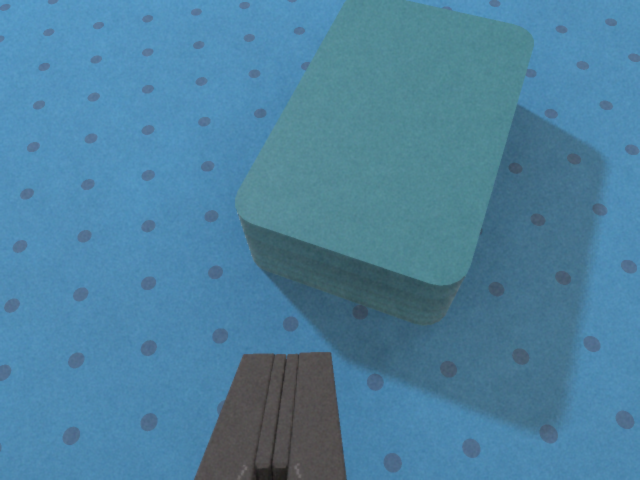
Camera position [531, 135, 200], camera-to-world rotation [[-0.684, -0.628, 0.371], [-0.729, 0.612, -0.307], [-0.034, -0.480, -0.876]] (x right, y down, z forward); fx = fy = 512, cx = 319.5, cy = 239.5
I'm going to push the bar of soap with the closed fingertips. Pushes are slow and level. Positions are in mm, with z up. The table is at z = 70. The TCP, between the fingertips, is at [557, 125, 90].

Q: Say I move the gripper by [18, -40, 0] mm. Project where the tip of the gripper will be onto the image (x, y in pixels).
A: [360, 219]

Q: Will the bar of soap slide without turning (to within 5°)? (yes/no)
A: yes

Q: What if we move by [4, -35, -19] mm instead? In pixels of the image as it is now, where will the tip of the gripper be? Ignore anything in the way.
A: [381, 299]

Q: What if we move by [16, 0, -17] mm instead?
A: [252, 351]
